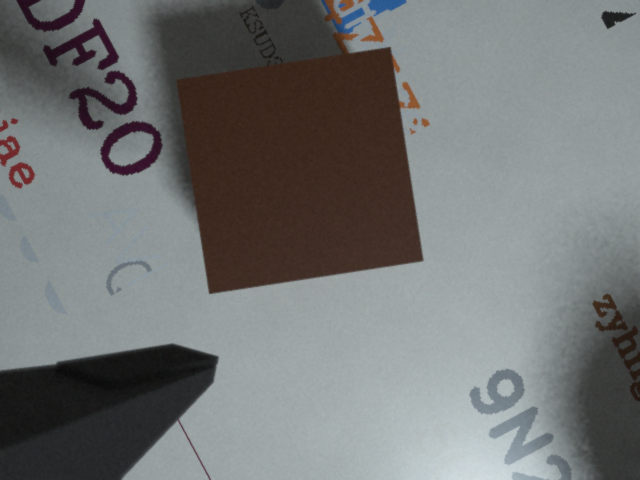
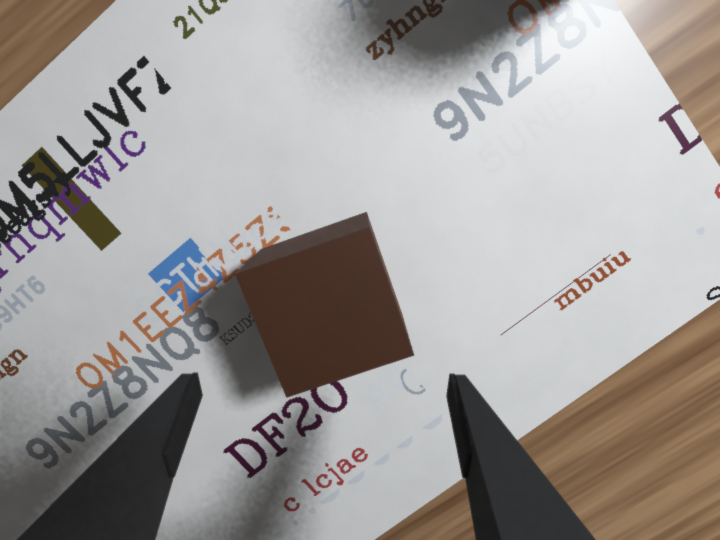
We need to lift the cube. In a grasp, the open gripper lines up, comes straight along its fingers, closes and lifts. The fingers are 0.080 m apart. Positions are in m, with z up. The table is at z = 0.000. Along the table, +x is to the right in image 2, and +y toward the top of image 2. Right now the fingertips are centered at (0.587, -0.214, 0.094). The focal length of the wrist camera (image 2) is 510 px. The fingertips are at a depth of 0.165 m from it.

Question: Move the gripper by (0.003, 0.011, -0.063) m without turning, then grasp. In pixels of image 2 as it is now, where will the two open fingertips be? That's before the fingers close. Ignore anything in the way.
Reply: (249, 296) and (431, 297)

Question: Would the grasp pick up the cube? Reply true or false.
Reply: true
